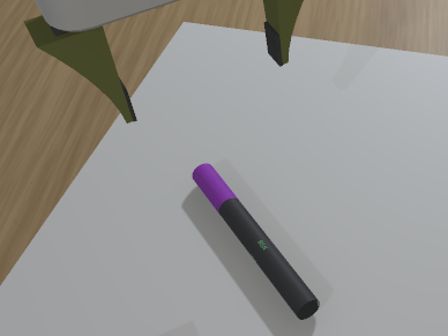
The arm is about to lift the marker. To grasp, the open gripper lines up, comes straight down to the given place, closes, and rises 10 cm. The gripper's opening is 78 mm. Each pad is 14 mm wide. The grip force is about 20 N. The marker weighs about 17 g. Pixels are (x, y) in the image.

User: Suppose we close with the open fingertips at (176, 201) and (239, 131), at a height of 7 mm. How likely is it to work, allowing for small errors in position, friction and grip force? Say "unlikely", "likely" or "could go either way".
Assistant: unlikely
